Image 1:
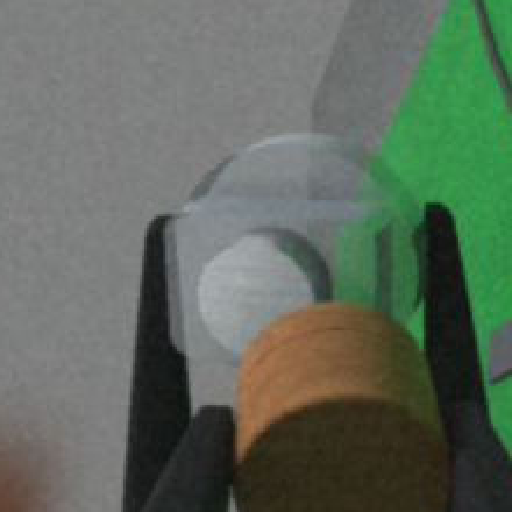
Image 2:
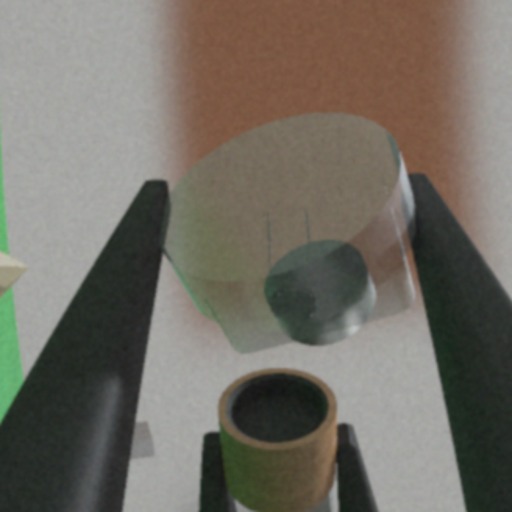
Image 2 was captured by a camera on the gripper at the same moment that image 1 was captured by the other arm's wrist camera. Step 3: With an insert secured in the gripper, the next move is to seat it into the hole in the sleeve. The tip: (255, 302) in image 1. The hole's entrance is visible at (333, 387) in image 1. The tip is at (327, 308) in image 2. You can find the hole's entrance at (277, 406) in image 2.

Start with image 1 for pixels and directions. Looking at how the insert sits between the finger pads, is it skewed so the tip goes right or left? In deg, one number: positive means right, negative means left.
-18

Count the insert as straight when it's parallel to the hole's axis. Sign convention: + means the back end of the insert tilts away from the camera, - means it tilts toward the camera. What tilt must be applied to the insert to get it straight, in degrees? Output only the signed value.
-10

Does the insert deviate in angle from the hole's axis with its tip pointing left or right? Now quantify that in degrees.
left, 18°

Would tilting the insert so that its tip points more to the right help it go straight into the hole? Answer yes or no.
yes

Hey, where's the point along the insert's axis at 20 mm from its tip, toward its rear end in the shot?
(291, 269)

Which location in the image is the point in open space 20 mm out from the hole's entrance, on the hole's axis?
(326, 321)

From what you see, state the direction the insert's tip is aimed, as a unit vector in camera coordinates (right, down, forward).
[-0.28, 0.43, -0.86]

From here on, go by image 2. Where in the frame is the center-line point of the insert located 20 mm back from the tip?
(297, 238)

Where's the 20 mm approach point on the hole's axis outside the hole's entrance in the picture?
(274, 337)

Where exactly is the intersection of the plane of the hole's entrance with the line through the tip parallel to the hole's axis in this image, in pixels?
(326, 404)

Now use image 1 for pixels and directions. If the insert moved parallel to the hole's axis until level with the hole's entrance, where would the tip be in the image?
(253, 390)
